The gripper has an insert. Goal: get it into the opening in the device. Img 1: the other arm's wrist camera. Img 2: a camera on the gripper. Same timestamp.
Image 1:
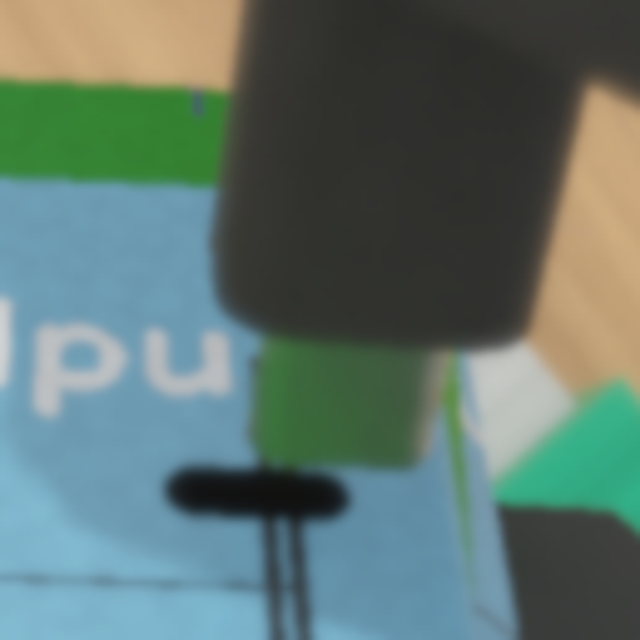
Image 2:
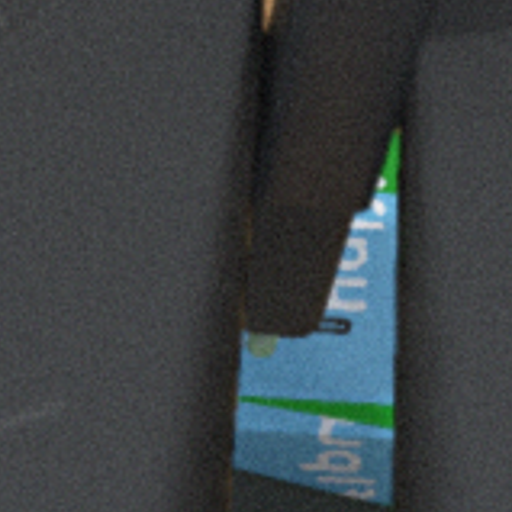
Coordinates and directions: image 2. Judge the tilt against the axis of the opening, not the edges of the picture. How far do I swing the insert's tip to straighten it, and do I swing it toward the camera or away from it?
3°, toward the camera

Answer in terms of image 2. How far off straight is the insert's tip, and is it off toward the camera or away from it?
3°, away from the camera

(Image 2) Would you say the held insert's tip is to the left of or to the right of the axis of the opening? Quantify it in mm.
0 mm

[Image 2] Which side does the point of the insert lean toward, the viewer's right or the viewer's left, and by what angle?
The viewer's left, 8°

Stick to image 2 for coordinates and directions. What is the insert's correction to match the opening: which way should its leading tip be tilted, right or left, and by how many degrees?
Right, 8 degrees
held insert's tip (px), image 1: (336, 448)
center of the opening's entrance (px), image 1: (257, 493)
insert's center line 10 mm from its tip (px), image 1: (395, 128)
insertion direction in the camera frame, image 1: [-0.05, 0.74, 0.68]
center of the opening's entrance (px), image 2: (265, 313)
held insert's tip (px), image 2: (262, 323)
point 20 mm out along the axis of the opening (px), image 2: (266, 110)
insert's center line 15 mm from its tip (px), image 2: (298, 184)
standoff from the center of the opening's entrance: 2 mm
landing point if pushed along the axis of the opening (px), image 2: (262, 340)
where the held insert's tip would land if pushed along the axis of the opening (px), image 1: (328, 496)
